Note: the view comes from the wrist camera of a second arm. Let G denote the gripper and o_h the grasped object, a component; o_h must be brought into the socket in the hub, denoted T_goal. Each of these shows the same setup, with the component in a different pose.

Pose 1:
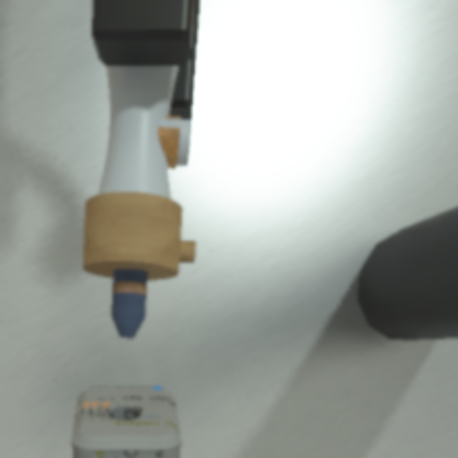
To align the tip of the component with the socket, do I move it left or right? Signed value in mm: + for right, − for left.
-0.5
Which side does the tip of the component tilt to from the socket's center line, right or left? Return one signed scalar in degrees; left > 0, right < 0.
+3
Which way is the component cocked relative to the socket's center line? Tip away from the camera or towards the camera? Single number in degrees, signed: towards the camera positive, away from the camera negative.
+25
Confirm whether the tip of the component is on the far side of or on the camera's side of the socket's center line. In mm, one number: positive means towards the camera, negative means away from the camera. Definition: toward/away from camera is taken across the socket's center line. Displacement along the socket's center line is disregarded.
-4.1
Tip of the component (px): [127, 337]
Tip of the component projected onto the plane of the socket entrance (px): [127, 404]

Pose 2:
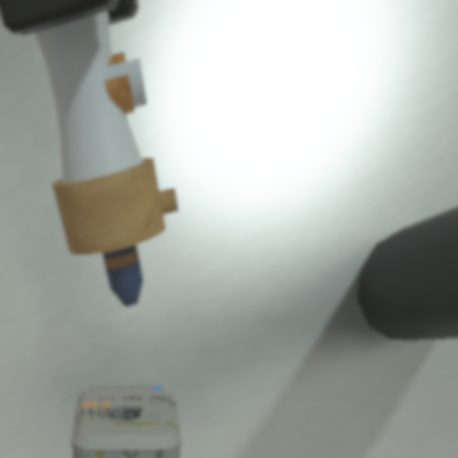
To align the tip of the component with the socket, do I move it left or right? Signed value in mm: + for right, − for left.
-1.4
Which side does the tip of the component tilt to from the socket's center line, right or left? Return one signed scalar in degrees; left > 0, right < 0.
-12
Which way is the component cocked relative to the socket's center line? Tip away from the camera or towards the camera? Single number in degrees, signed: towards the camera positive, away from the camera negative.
+1
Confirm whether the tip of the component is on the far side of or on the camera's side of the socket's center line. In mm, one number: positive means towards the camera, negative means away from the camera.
-10.5
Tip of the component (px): [130, 303]
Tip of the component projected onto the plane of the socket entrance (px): [130, 392]

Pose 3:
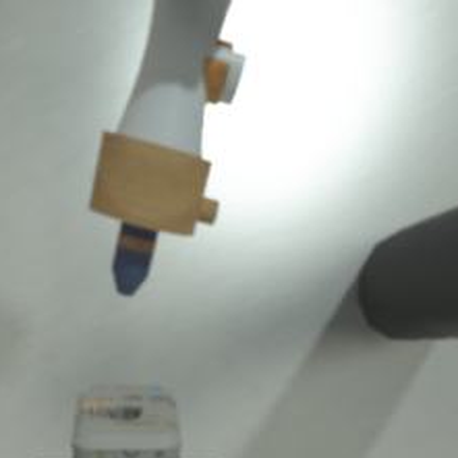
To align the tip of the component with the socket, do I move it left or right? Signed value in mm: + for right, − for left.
0.0
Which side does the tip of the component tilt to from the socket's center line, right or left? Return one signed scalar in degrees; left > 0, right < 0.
+14
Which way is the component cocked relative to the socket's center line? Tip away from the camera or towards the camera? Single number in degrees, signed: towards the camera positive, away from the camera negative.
+6
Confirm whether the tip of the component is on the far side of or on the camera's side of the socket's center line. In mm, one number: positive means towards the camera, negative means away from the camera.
+0.1
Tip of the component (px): [124, 294]
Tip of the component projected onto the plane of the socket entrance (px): [124, 412]

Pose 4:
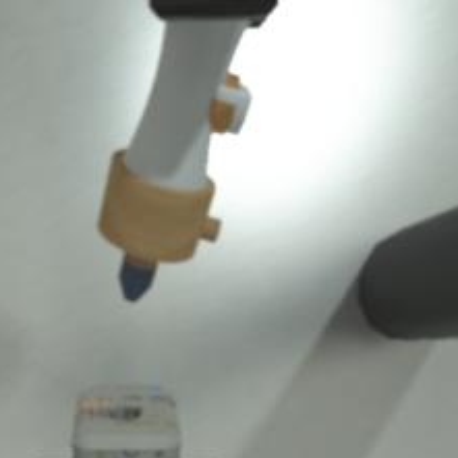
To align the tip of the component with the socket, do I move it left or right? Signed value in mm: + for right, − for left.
-1.3
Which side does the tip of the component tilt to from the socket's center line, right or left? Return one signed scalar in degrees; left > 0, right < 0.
+14
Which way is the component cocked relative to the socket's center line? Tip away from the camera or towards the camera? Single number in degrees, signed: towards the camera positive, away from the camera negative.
-11
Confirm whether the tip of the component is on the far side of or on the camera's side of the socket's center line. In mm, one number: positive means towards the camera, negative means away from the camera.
-10.0
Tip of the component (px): [130, 298]
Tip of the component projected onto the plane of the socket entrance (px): [130, 393]

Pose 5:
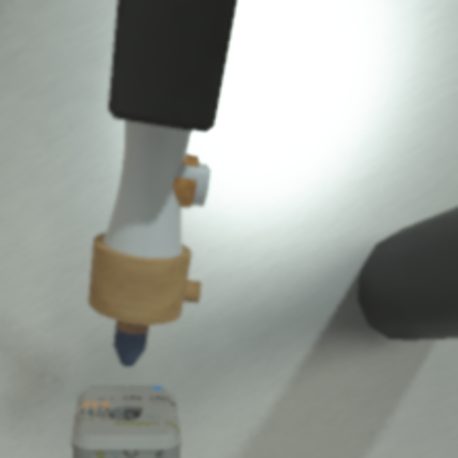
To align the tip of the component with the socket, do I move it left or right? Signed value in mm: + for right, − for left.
-0.6
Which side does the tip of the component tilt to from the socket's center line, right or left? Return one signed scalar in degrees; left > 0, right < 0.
+7
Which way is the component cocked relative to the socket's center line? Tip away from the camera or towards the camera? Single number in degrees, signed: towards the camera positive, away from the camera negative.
-2
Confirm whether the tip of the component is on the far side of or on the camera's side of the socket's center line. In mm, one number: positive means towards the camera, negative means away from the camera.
-9.8
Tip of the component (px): [127, 363]
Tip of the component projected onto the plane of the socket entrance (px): [127, 394]

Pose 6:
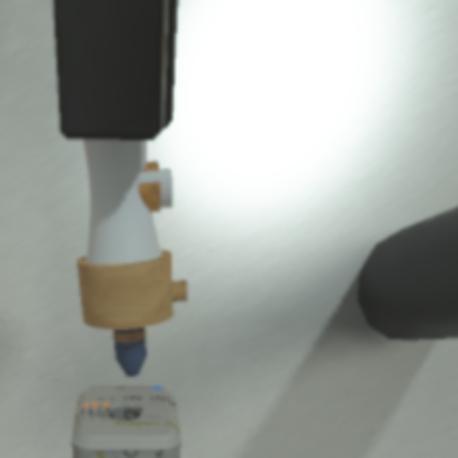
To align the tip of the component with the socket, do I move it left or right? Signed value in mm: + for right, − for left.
-1.8
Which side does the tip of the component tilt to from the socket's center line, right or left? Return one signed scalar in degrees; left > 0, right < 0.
-4
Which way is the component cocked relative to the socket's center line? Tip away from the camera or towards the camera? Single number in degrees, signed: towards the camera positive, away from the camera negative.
+4
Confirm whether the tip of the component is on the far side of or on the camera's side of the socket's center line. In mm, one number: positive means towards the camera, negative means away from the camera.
-11.2
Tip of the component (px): [132, 374]
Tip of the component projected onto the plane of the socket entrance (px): [132, 391]

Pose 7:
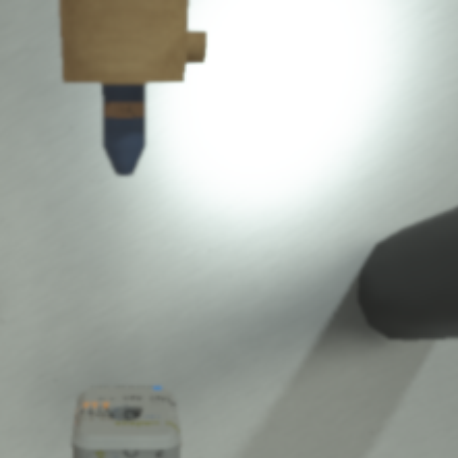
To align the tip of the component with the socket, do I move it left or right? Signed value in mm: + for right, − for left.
0.0
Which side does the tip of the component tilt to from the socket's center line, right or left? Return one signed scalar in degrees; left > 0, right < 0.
0
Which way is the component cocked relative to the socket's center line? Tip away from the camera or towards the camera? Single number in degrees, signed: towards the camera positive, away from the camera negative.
0
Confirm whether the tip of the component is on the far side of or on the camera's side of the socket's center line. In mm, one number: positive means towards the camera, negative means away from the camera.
0.0
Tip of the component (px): [124, 174]
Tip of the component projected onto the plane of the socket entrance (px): [124, 412]
